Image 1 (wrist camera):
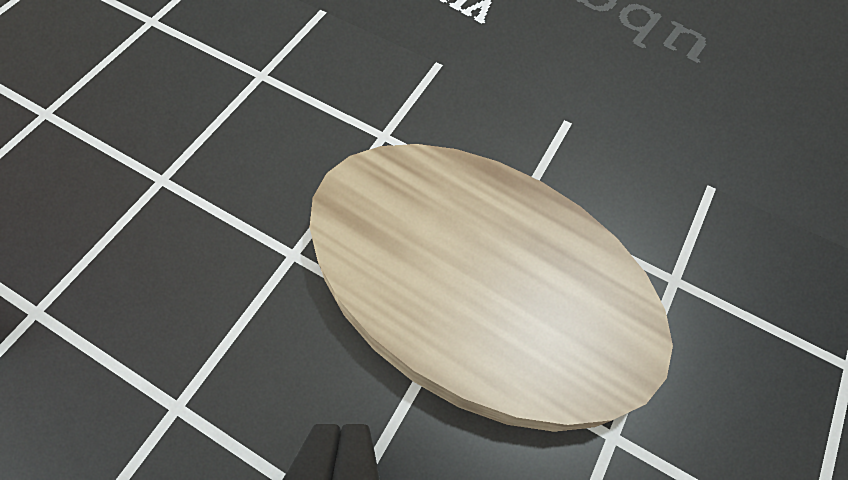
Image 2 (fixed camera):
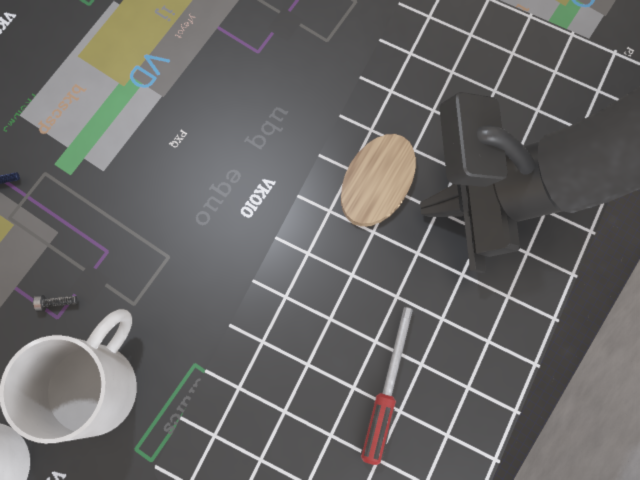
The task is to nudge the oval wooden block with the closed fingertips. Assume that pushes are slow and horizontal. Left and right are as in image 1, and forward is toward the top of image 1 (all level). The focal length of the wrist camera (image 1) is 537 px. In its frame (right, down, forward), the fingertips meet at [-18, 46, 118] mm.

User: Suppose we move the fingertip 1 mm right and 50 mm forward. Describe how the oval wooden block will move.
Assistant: It slides, and turns clockwise by about 25° (seen from above).
